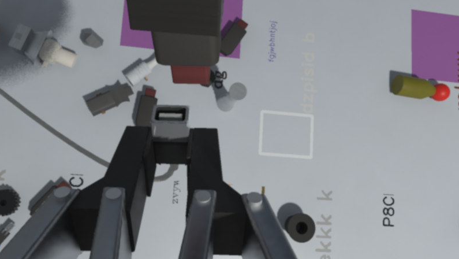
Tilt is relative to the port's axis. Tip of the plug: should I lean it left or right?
Left.
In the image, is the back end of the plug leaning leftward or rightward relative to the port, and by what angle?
Leftward, 4°
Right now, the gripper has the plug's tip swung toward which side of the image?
Right
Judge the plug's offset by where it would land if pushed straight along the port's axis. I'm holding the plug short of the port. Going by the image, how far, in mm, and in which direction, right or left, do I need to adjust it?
7 mm, left
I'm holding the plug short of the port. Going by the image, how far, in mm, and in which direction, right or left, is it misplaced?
7 mm, right
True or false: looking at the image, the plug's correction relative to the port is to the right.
False
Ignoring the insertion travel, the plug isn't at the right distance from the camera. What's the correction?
Move it farther from the camera.
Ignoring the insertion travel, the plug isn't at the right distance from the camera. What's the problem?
It's too close to the camera.
